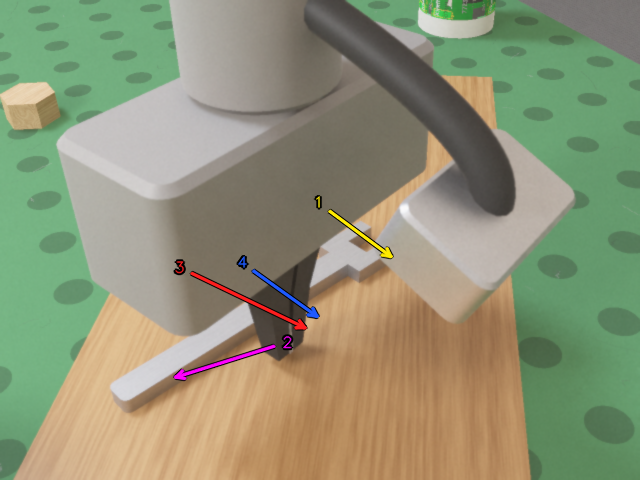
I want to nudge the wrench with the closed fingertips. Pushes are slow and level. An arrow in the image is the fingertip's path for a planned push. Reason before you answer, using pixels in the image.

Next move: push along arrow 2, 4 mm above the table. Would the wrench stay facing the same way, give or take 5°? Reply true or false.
Center of mass: [275, 302]
Path: [273, 346] to [175, 377]
Looking along the push, its line passes 28 mm left of the center of mass.
The fingertip meets that side 70° from head-on, so it slides along it, and the force ends up near the center of mass.
Answer: true
